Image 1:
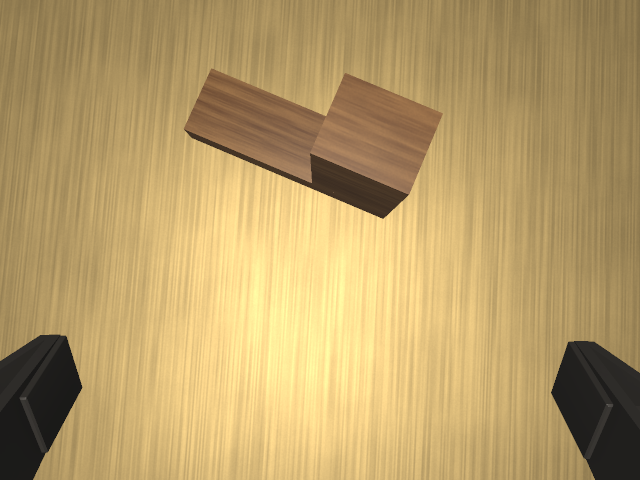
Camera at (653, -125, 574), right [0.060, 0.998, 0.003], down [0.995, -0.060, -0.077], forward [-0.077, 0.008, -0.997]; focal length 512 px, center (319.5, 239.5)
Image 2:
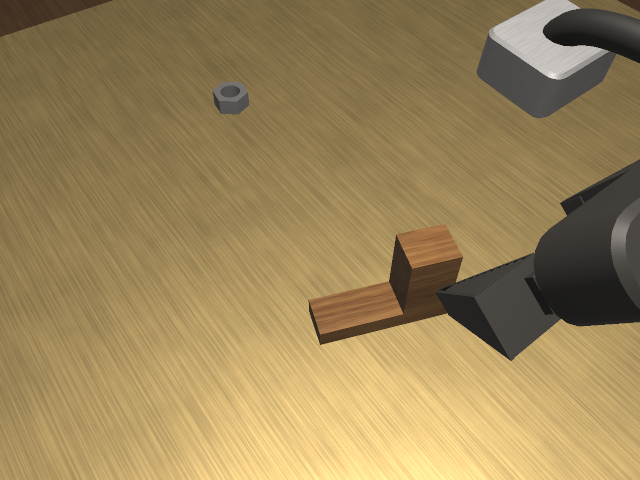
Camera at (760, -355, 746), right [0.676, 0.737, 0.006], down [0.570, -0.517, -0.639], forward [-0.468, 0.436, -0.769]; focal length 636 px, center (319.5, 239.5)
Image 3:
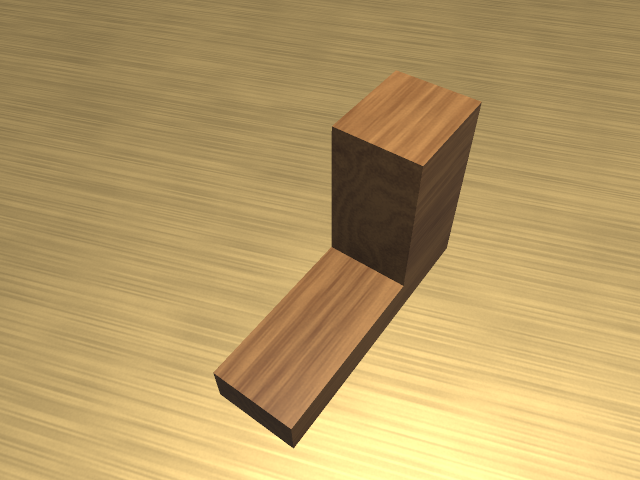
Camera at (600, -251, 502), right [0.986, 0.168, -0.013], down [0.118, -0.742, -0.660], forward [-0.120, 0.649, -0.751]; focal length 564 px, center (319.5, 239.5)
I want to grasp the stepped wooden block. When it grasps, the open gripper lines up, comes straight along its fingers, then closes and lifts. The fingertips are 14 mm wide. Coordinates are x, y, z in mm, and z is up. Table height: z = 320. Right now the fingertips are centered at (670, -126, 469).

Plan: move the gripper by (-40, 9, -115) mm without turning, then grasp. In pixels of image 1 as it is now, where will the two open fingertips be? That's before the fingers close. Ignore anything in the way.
(219, 225) and (445, 227)

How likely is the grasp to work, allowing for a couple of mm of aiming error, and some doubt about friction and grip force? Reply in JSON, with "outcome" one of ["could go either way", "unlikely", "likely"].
{"outcome": "unlikely"}
